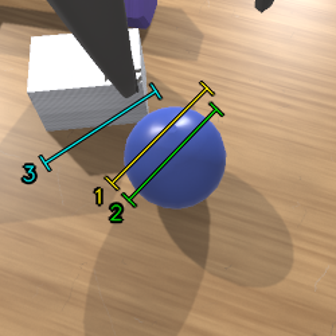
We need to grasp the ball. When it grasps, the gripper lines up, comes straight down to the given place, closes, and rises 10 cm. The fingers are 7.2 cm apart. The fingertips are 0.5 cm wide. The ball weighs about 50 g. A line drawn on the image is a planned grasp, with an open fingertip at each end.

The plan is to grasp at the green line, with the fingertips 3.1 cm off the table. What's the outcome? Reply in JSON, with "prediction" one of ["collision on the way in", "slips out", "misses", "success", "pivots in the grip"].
{"prediction": "success"}
